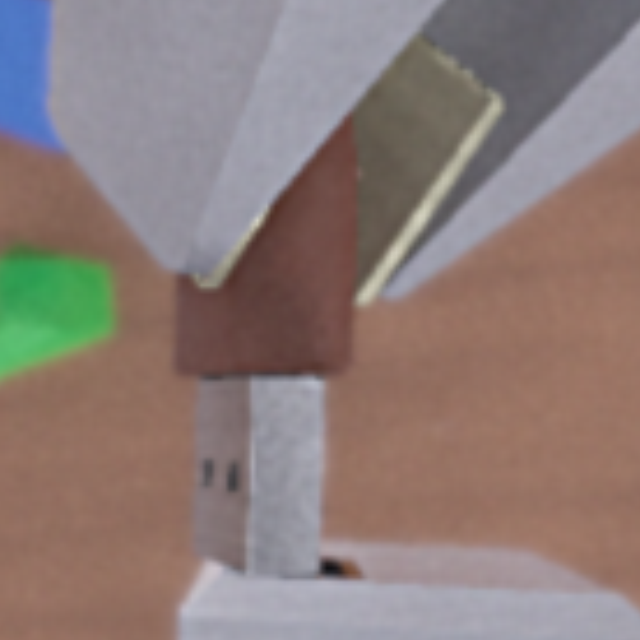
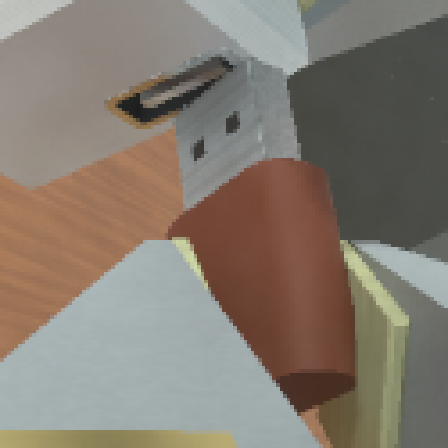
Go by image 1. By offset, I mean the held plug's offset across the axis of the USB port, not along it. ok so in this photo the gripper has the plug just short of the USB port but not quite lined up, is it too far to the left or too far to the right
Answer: too far to the left
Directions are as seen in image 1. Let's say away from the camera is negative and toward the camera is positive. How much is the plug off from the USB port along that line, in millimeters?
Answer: +3.3 mm
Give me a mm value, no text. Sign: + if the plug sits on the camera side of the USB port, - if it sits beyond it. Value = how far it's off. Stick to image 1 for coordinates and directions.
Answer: 3.3
